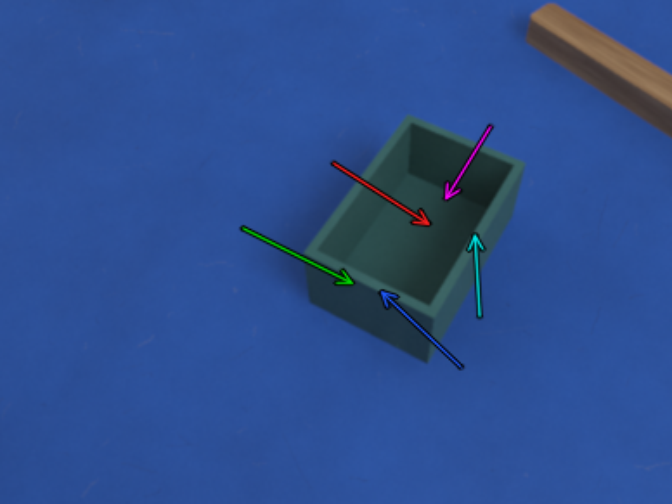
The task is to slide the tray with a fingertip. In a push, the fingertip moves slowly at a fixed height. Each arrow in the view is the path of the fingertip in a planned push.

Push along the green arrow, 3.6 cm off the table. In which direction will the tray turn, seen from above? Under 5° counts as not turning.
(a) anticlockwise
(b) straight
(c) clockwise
a
